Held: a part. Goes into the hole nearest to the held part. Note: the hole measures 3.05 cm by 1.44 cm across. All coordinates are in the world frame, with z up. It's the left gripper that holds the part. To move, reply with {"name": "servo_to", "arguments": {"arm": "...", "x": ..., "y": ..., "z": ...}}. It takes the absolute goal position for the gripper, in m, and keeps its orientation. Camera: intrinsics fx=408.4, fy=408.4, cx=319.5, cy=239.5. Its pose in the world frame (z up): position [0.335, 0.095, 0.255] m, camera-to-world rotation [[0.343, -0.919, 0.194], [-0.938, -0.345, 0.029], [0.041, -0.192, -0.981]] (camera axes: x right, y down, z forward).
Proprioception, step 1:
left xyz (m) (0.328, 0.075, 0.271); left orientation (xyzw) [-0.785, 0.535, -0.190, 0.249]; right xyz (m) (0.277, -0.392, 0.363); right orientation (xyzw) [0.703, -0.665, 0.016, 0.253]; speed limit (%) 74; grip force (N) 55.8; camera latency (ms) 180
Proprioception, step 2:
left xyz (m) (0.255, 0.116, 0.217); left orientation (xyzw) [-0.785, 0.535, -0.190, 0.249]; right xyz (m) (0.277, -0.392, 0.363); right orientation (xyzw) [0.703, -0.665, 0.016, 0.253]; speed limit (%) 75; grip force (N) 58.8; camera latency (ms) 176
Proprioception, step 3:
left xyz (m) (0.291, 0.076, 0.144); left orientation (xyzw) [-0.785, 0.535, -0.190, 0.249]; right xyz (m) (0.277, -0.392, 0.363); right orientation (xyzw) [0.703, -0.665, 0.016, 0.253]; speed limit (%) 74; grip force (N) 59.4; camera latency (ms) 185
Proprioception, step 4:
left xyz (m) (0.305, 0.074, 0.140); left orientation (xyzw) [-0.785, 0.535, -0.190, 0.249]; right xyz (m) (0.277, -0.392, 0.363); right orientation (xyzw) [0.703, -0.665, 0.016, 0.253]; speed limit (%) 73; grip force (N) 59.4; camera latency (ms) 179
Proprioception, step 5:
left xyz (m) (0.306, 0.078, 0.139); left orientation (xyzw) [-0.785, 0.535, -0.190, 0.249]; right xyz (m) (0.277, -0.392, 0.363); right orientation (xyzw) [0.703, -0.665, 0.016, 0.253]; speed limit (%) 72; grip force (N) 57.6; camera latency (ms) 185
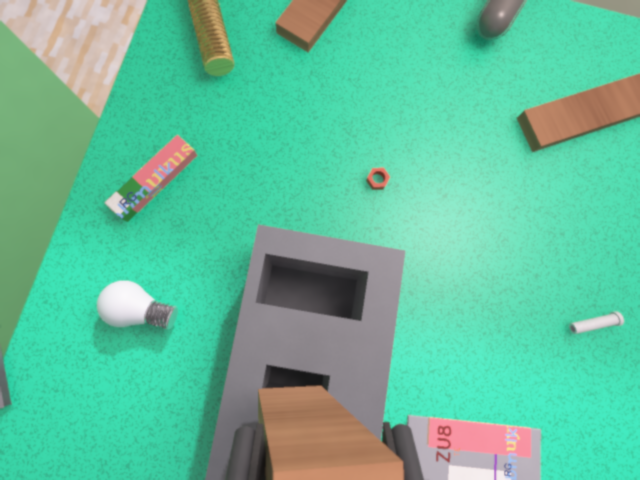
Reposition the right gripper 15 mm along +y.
{"name": "servo_to", "arguments": {"arm": "right", "x": 0.277, "y": -0.377, "z": 0.363}}

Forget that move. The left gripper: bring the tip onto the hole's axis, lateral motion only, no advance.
{"name": "servo_to", "arguments": {"arm": "left", "x": 0.310, "y": 0.077, "z": 0.139}}
